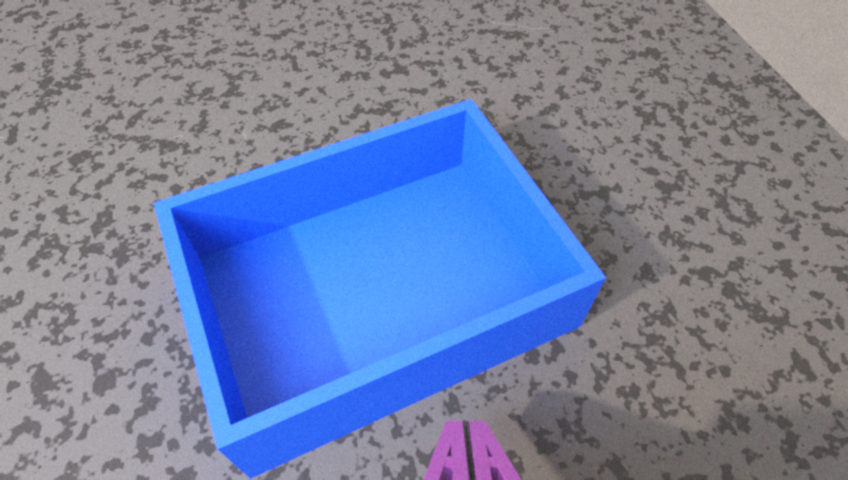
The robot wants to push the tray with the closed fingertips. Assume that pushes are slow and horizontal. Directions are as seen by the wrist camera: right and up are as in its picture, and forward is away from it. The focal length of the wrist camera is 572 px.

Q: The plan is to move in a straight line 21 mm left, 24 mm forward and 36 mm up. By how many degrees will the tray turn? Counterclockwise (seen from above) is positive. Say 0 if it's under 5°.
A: 0

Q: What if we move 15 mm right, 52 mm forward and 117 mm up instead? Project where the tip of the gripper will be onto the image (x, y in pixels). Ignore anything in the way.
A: [498, 26]
